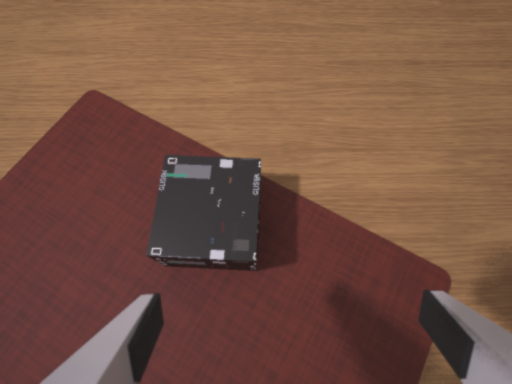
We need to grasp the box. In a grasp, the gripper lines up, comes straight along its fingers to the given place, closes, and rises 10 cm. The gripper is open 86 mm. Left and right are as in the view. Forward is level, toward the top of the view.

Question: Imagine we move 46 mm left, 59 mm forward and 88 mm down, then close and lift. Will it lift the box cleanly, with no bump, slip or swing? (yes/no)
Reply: yes
